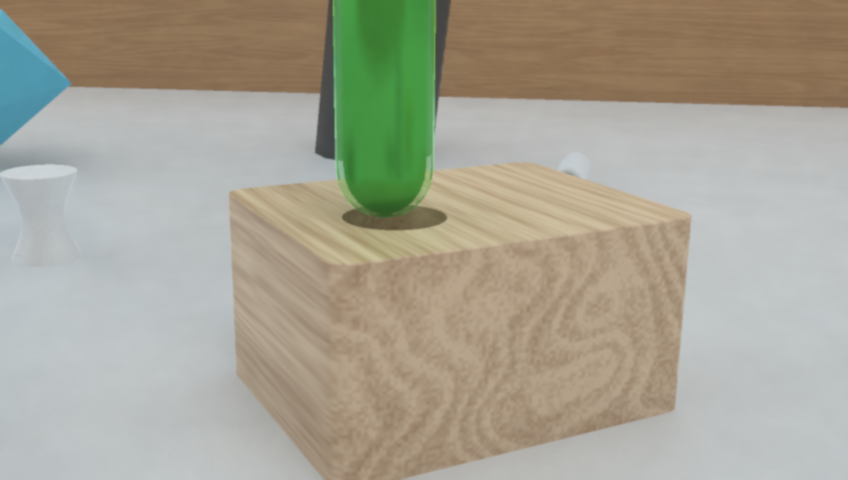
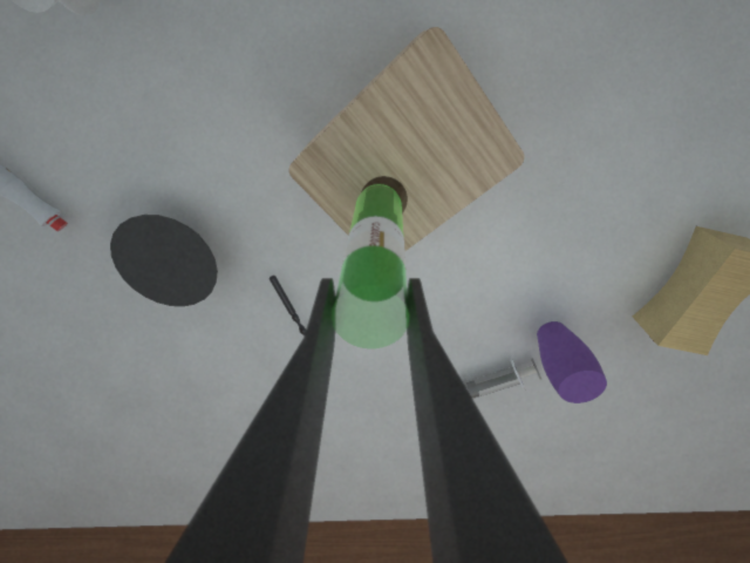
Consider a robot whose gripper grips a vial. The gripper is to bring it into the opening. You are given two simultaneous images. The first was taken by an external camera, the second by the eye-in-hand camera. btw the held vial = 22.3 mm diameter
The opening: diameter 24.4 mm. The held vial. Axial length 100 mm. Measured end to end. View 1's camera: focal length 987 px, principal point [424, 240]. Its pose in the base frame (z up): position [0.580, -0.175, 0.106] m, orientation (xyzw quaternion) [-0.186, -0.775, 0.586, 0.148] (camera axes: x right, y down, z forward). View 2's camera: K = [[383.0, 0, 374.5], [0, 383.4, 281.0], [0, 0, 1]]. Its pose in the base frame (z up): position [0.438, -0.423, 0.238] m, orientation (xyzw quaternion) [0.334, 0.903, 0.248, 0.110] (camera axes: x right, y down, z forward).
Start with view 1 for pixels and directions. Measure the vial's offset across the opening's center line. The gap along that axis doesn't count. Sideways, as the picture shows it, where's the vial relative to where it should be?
Too far left
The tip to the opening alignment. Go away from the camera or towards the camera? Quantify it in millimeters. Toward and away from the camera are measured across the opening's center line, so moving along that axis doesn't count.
0 mm
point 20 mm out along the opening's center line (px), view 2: [383, 214]
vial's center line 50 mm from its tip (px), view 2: [376, 242]
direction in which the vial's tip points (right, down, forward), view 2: [0.04, -0.52, 0.85]
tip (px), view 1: [384, 215]
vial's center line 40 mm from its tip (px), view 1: [384, 39]
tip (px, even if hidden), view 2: [379, 200]
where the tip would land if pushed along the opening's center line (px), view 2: [379, 200]
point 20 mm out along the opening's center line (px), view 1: [394, 130]
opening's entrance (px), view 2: [383, 199]
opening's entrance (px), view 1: [394, 216]
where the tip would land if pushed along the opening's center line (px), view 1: [384, 216]
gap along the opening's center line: 0 mm
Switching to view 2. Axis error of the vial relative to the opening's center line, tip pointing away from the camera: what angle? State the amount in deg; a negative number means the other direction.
0
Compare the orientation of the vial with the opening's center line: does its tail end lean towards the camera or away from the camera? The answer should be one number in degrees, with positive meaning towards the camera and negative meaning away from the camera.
0
